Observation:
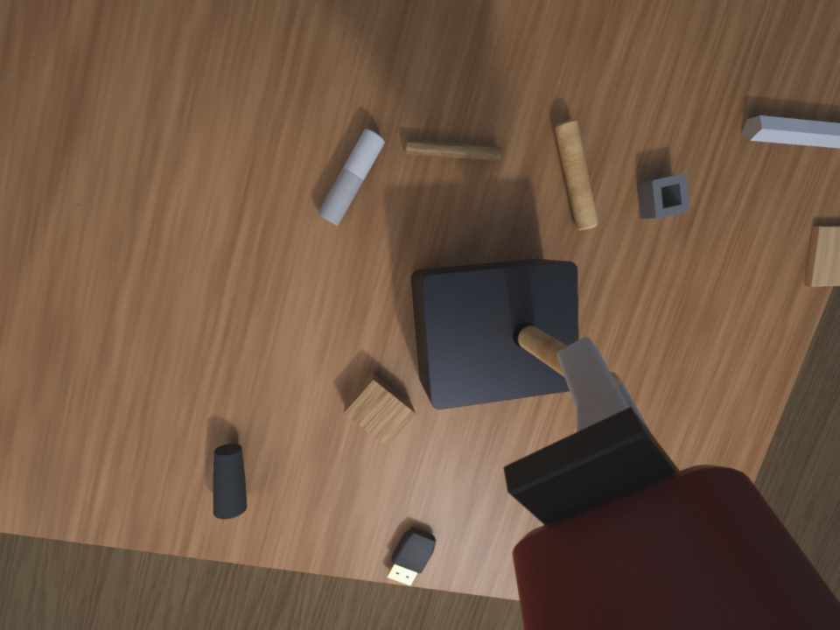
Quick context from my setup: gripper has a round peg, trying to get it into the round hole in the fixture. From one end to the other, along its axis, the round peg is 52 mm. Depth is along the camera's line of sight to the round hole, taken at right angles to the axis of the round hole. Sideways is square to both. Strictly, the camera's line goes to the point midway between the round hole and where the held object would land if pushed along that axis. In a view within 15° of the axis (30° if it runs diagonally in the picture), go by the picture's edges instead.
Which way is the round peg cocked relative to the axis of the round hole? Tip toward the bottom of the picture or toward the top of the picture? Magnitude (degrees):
Up, 3°
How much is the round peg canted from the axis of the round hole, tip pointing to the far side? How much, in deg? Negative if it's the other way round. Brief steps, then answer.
Tip at [527, 336]
20 mm back along its center line: [553, 352]
If it were straight, that would be at [547, 347]
The difference has a component of 8.1 px to the far side
At about 2.29 px/mm, that's 8.1 / 2.29 = 3.5 mm
Its tail end leans asin(3.5 / 20) = 10° that way, so its tip points to the near side
Answer: -10
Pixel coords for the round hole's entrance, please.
[525, 335]
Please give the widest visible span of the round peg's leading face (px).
18 px
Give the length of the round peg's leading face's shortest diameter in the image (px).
15 px
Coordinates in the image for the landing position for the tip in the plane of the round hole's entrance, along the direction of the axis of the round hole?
[525, 335]
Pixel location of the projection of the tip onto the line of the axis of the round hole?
[527, 336]
